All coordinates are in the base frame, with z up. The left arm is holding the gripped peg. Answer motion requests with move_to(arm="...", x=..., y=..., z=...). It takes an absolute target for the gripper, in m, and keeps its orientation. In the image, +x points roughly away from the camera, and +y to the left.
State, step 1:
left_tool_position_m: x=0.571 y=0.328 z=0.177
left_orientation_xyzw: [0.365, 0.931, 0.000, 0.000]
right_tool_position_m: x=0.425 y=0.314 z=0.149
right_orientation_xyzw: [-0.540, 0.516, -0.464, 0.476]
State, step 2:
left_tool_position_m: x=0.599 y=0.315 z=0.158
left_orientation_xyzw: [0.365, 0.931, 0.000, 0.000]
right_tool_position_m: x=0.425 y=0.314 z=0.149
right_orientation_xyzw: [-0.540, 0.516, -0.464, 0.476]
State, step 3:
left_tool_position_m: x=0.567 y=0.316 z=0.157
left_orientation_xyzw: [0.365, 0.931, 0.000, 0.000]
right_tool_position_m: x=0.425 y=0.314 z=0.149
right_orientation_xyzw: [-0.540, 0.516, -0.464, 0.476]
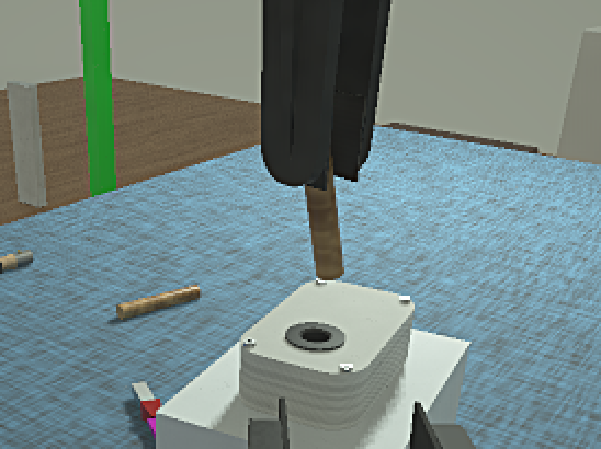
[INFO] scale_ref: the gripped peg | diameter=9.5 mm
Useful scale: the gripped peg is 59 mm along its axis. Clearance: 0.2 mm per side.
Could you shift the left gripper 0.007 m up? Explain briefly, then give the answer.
Now at x=0.567 y=0.316 z=0.157
Move by x=0.000 y=0.000 z=0.007
x: 0.567 + 0.000 = 0.567
y: 0.316 + 0.000 = 0.316
z: 0.157 + 0.007 = 0.164
Answer: move_to(arm="left", x=0.567, y=0.316, z=0.164)
